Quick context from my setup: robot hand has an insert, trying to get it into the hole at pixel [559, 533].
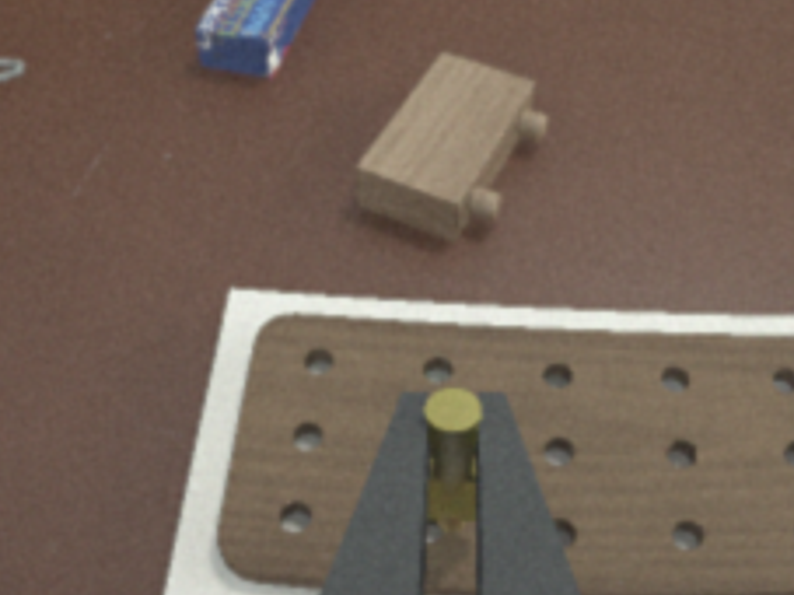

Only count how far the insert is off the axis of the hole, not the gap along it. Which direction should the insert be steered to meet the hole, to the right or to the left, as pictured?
It should be steered to the right.
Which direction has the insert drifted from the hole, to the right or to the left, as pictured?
It has drifted to the left.
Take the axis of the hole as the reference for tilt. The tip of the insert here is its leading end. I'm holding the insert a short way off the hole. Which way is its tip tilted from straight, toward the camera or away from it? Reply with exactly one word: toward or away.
away
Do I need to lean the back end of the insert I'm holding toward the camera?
No.
